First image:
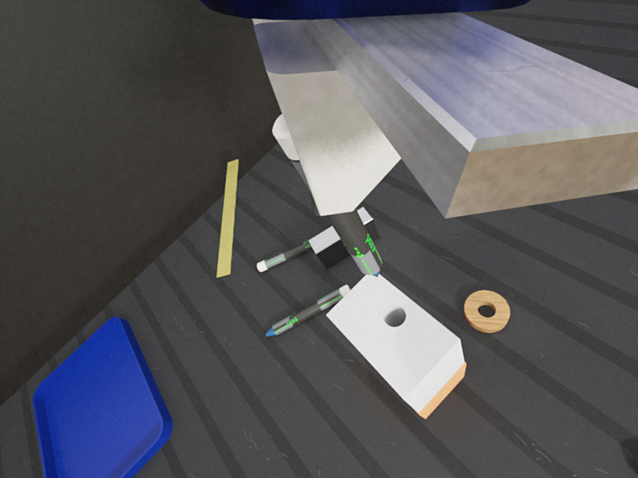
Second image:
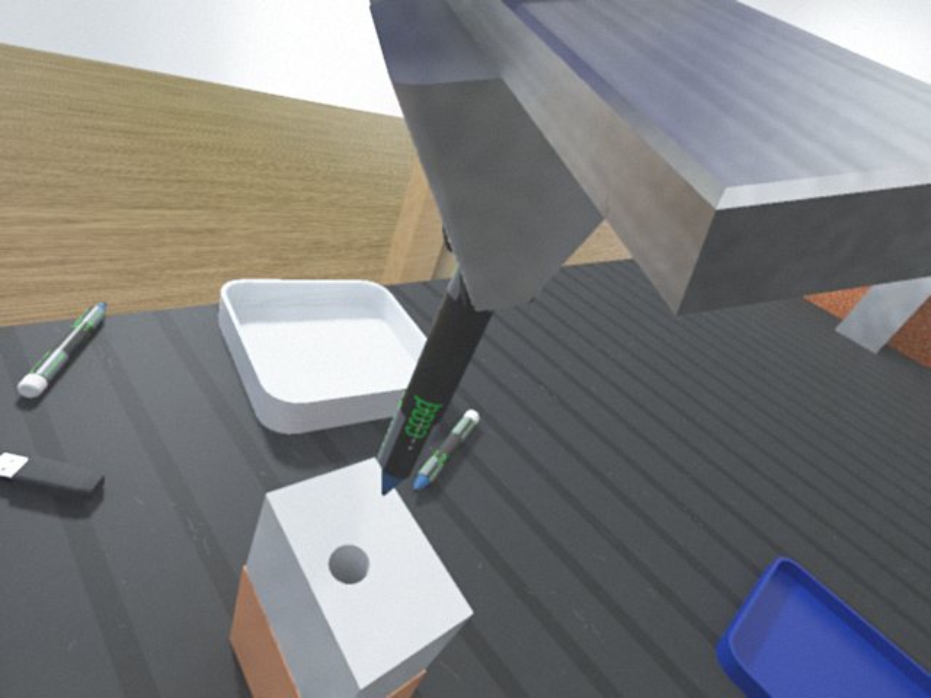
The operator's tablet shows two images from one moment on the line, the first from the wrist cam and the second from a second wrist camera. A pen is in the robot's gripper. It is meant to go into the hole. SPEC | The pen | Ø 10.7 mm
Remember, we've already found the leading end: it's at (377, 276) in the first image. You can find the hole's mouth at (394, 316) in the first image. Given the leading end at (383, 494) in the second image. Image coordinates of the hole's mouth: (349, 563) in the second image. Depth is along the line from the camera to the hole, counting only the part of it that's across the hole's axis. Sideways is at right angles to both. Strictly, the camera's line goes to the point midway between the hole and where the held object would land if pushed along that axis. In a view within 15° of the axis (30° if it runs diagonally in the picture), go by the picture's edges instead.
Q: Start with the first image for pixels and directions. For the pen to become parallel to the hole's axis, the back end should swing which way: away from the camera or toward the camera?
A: Away
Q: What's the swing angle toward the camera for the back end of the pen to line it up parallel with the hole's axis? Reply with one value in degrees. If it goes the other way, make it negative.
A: -3.4
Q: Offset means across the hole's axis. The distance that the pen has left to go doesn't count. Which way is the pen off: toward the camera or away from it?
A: Away from the camera, 3.2 mm.
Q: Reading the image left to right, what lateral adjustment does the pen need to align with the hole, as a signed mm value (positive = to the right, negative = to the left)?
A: -2.5 mm
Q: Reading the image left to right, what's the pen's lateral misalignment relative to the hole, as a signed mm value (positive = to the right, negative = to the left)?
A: +2.5 mm
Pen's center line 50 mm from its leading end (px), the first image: (346, 221)
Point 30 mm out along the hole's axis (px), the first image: (382, 295)
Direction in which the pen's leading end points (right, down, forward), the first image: [0.37, 0.50, 0.78]
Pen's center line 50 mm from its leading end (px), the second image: (448, 351)
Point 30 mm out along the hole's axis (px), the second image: (375, 511)
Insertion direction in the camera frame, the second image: [-0.39, 0.73, 0.56]
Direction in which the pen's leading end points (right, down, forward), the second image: [-0.37, 0.77, 0.52]
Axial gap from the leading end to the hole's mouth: 43.6 mm
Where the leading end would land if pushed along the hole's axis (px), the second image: (343, 574)
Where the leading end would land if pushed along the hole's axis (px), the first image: (395, 309)
